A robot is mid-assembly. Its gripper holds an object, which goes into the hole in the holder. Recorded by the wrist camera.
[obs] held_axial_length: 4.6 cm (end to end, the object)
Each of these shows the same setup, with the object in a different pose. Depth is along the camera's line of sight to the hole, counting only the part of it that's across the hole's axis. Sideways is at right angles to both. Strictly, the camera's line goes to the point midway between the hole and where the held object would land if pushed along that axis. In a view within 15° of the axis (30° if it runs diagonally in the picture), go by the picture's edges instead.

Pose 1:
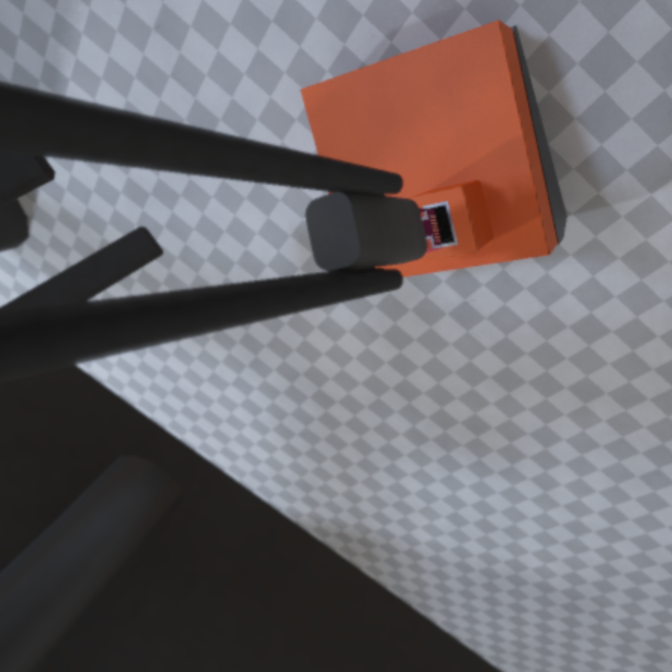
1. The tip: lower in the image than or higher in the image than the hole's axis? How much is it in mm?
0.0 mm

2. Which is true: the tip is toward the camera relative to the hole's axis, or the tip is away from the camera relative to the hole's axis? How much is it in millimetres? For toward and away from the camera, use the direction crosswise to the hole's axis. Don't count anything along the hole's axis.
toward, 0.1 mm
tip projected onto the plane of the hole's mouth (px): (440, 225)

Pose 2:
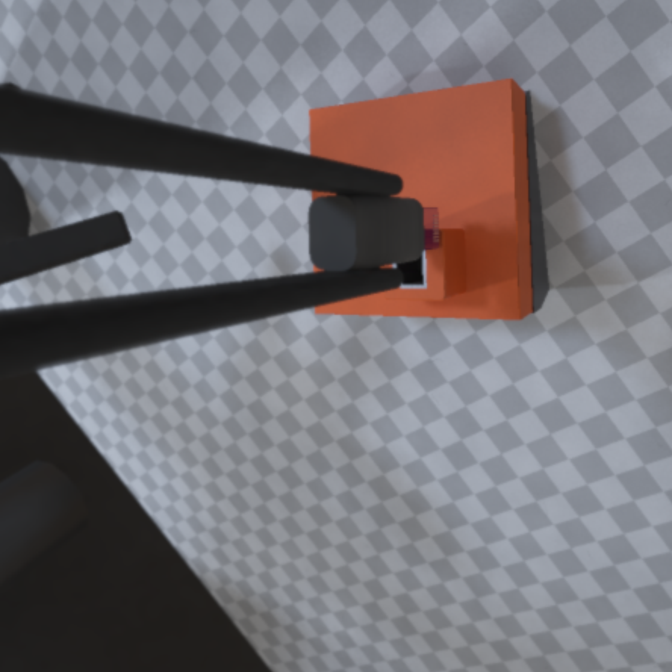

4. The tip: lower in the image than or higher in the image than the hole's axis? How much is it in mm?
higher, 10.4 mm

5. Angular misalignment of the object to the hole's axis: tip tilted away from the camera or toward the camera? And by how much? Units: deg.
0°

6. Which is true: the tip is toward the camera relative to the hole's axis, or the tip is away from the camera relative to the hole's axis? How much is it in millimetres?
toward, 6.1 mm
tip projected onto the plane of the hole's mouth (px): (429, 228)

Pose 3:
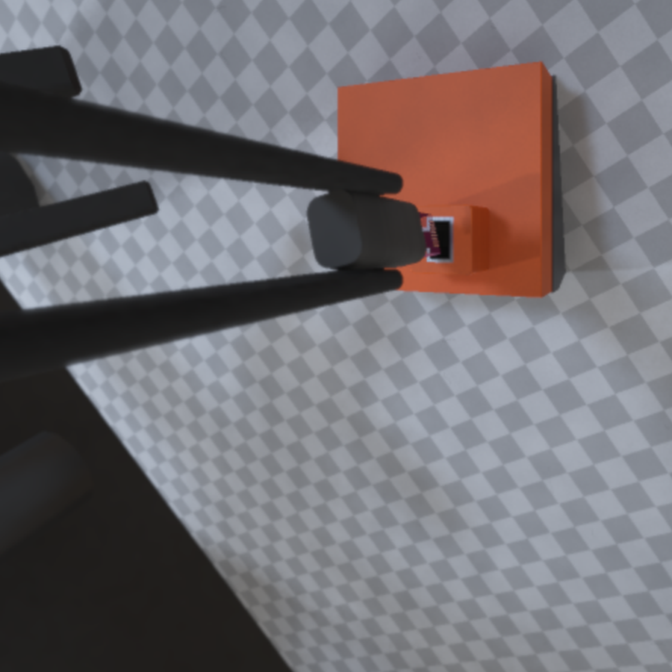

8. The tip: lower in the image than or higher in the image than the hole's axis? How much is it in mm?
higher, 1.0 mm

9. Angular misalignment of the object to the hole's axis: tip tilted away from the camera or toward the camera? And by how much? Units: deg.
away, 1°

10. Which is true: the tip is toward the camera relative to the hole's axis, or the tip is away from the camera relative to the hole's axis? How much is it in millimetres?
away, 1.3 mm
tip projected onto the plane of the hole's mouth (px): (435, 236)

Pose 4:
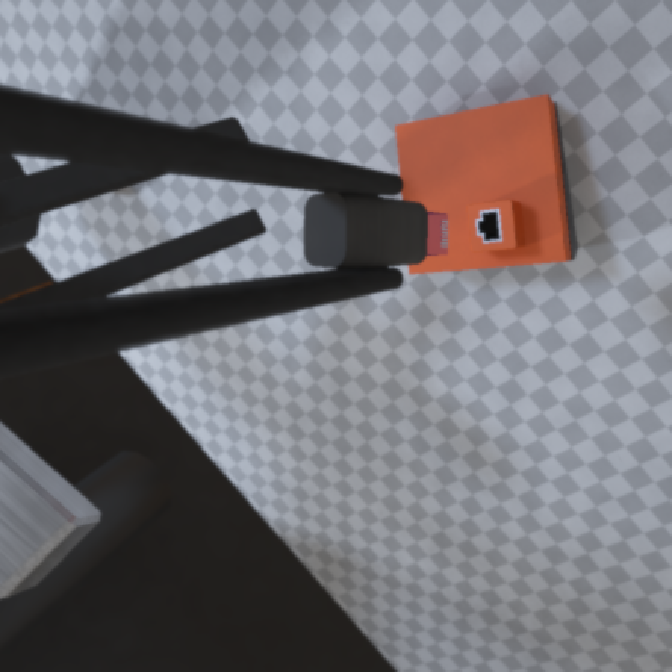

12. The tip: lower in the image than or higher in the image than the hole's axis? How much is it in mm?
lower, 3.2 mm

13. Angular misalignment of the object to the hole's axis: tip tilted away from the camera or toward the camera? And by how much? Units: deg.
toward, 8°

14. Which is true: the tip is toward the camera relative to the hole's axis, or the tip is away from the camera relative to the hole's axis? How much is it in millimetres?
toward, 4.8 mm
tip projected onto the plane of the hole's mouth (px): (501, 233)

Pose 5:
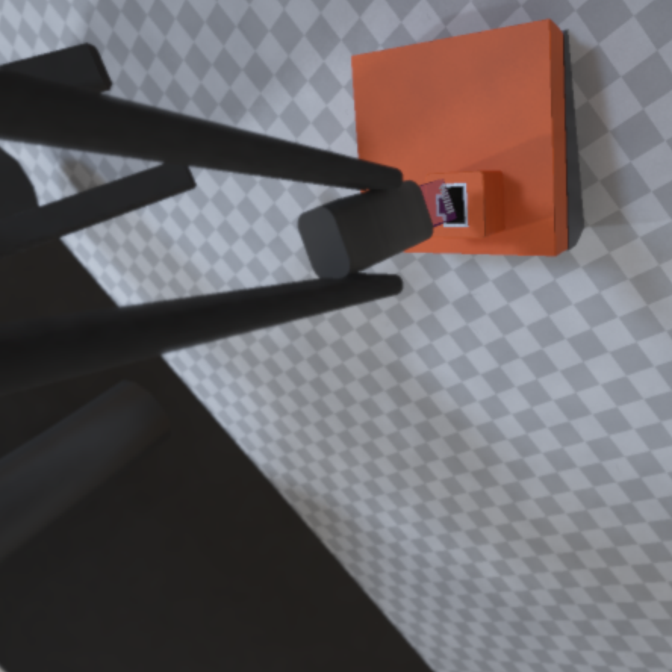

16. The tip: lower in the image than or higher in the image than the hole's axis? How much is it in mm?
higher, 1.9 mm

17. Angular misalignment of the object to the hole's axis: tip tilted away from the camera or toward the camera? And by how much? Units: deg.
toward, 6°

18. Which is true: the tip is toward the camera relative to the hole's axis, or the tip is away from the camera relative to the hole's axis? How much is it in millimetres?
toward, 3.3 mm
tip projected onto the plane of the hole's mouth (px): (463, 197)

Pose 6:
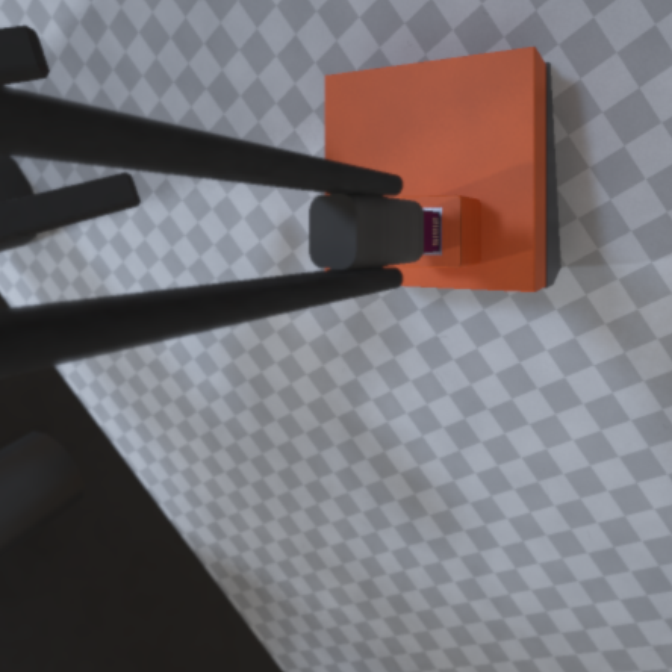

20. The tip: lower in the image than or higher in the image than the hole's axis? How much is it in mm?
0.0 mm

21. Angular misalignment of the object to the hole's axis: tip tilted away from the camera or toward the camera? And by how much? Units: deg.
0°

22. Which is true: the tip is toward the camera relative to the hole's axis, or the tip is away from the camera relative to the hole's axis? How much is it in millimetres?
0.0 mm
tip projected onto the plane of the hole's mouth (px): (428, 231)

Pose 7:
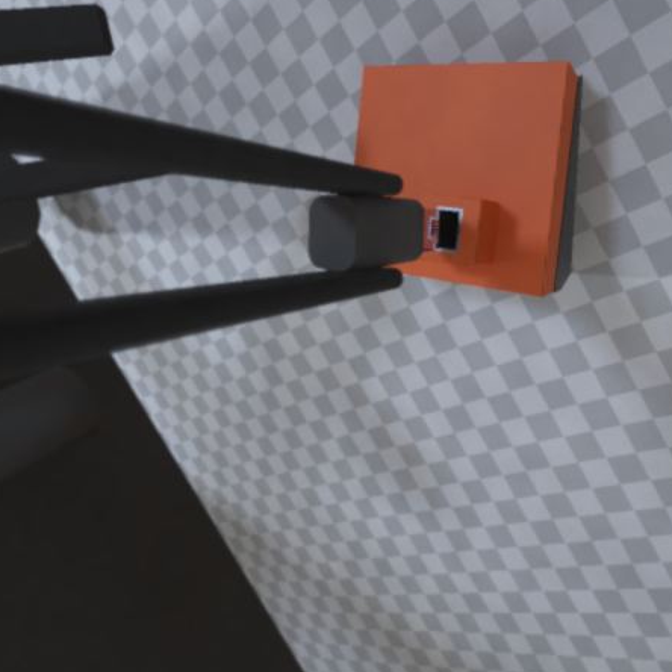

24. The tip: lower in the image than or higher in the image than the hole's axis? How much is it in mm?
higher, 0.2 mm

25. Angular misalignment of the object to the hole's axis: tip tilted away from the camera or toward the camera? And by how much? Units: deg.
away, 2°

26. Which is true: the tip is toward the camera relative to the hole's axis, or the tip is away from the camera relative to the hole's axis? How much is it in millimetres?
away, 1.8 mm
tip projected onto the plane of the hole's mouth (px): (442, 229)

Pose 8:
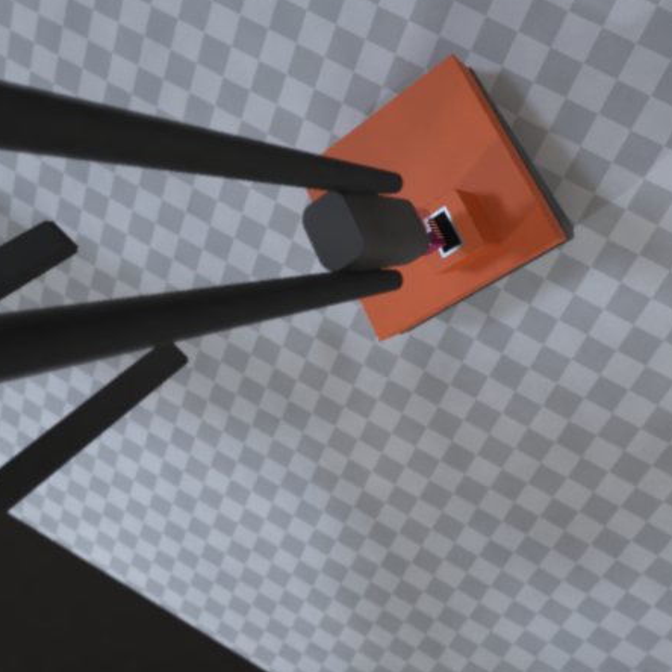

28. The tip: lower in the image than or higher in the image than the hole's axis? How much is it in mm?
0.0 mm

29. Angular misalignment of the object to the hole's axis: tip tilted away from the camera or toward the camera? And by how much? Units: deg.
0°

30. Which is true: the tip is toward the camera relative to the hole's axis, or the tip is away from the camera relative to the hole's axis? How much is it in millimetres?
toward, 0.1 mm
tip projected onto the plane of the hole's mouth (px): (444, 232)
